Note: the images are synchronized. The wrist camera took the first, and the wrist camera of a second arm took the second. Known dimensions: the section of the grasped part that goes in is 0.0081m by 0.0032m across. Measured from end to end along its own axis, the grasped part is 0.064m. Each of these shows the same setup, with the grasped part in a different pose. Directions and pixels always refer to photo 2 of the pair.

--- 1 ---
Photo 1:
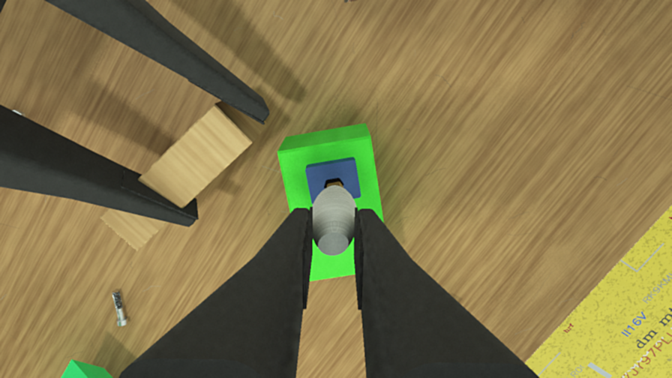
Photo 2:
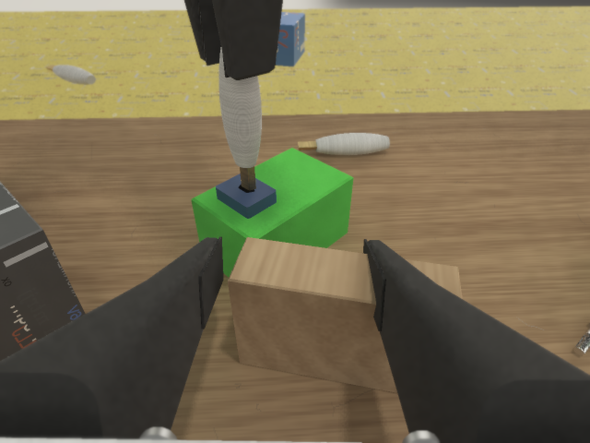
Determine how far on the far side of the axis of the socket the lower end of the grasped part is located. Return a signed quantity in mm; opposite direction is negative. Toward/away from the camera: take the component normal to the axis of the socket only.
0.9

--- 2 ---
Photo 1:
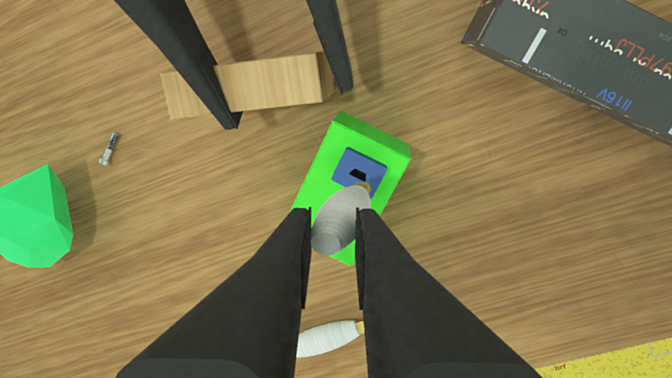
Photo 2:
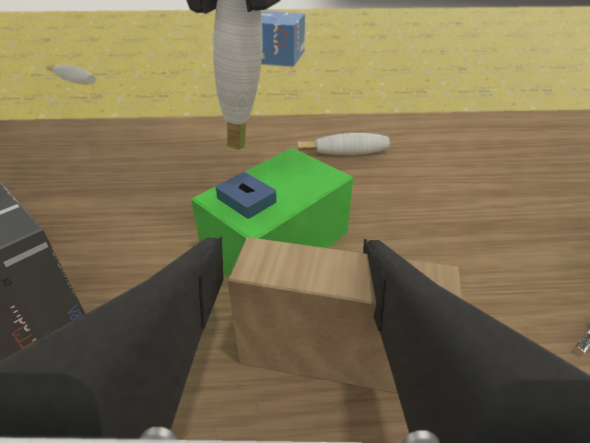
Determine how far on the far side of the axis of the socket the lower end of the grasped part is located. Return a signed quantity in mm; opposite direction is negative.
0.6

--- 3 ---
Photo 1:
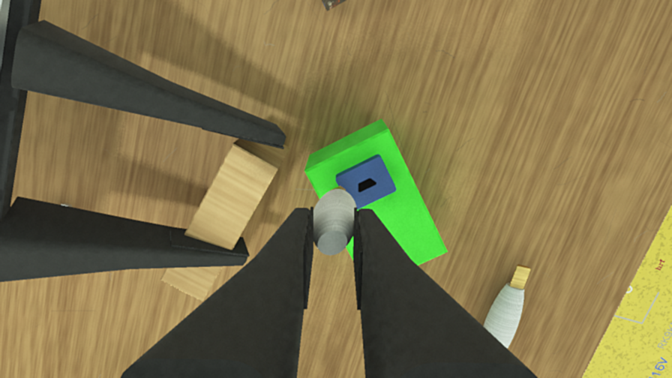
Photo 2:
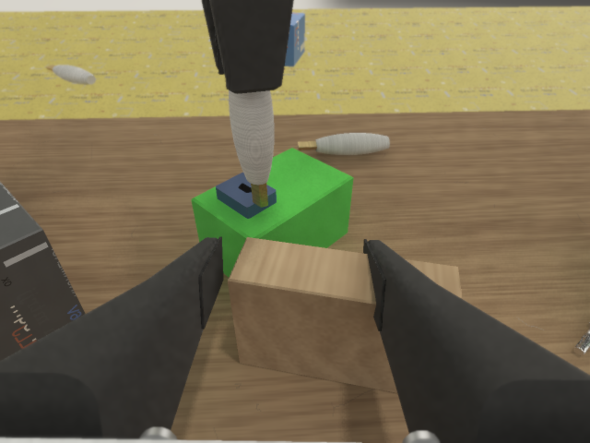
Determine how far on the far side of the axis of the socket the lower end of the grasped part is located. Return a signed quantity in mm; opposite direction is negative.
-12.4
